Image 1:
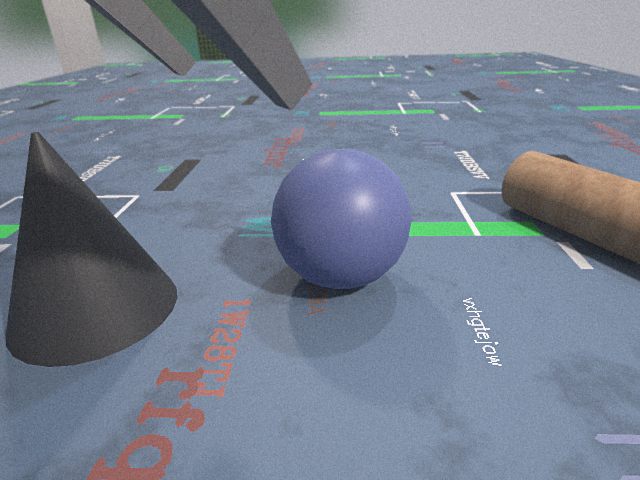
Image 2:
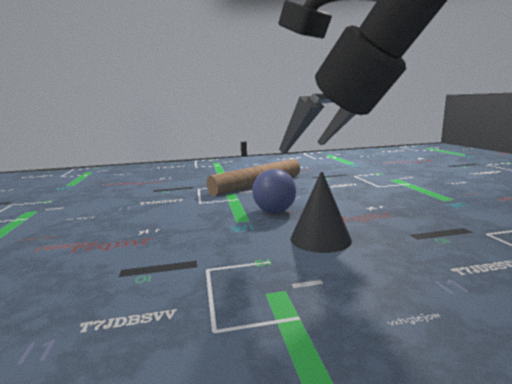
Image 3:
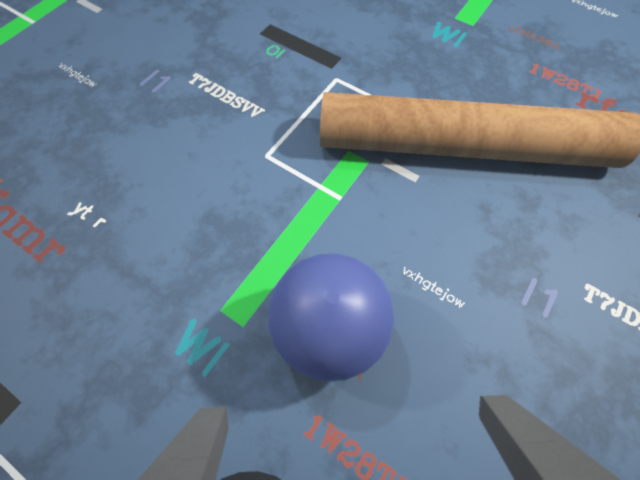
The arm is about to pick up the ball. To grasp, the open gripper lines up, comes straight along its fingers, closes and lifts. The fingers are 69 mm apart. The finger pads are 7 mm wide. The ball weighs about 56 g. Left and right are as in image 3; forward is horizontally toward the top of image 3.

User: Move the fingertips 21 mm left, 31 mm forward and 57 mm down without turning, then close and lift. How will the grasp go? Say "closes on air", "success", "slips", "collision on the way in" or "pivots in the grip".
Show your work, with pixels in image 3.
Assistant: Open fingertips: [214, 341] and [372, 334]
Their height above the table: 29 mm
Way in: a finger hits the ball at [378, 344].
Answer: collision on the way in

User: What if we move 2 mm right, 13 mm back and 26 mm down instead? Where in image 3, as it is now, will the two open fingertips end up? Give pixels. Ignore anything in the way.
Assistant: [246, 462] and [461, 452]

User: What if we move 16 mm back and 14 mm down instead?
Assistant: [232, 478] and [471, 466]
